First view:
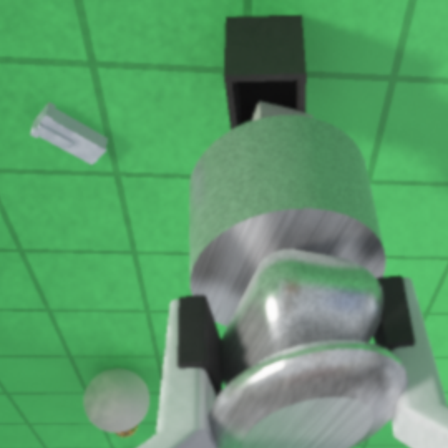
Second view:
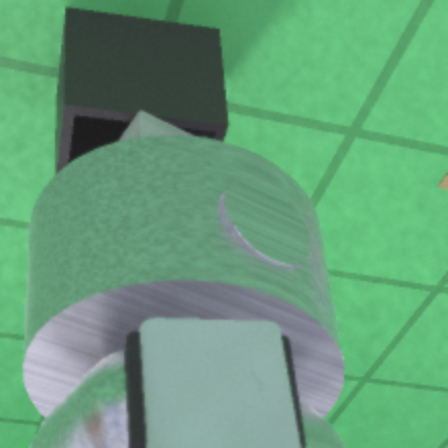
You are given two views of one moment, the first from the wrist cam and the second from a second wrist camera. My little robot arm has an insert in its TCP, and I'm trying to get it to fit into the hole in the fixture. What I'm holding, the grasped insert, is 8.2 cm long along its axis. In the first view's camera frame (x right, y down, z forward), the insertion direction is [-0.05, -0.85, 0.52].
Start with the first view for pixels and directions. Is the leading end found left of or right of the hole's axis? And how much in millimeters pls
1 mm right

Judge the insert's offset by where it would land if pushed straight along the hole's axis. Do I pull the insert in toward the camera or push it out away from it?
Pull it in toward the camera, 6 mm.

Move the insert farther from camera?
No

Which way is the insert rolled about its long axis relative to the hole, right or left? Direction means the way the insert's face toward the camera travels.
right

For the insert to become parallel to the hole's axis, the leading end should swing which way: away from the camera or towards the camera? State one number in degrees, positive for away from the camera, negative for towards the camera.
-1

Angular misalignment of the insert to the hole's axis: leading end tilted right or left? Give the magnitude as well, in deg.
3 degrees left

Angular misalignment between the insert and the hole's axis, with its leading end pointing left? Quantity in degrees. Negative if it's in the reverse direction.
3

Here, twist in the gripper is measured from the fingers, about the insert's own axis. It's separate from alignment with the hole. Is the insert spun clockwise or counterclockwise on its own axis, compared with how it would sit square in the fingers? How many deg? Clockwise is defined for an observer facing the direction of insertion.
24 degrees clockwise
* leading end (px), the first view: (272, 138)
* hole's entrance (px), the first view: (267, 119)
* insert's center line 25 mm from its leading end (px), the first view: (280, 210)
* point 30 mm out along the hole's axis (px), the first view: (269, 209)
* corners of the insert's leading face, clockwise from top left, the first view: (259, 101), (309, 114), (283, 170), (236, 160)
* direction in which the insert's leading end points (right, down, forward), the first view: [-0.11, -0.84, 0.53]
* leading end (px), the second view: (172, 163)
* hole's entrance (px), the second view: (138, 159)
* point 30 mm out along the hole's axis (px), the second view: (143, 305)
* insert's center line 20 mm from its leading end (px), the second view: (178, 251)
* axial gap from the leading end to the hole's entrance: 1 mm
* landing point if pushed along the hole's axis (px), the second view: (172, 159)
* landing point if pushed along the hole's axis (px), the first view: (272, 136)
